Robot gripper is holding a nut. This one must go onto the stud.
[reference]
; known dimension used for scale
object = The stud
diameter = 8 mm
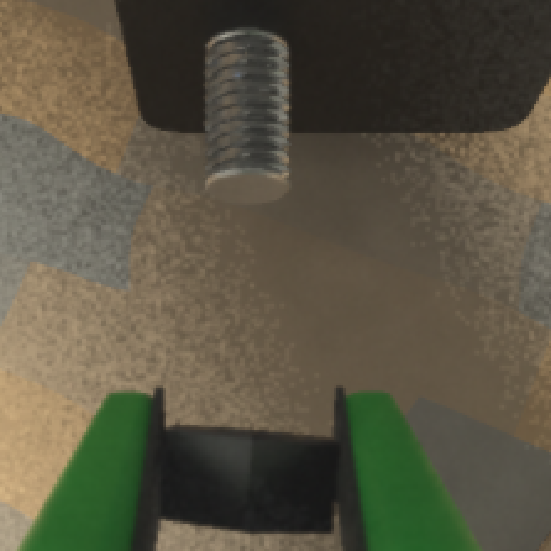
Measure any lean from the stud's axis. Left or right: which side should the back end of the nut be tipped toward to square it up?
Right
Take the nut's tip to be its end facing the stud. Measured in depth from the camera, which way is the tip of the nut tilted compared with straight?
Toward the camera
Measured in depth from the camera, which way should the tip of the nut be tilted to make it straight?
Away from the camera
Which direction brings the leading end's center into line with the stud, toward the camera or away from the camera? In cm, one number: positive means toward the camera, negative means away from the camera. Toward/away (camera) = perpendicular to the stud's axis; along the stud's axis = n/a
-1.15
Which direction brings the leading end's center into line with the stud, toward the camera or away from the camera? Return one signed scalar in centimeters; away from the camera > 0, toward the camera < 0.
+1.15
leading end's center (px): (252, 431)
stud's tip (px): (247, 189)
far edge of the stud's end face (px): (247, 205)
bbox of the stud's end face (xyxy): [205, 173, 289, 204]
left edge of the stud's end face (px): (205, 189)
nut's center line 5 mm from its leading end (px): (247, 497)
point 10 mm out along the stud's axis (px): (247, 296)
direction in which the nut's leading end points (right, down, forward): [0.08, -1.00, 0.00]
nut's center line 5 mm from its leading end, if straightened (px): (252, 497)
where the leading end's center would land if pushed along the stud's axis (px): (252, 136)
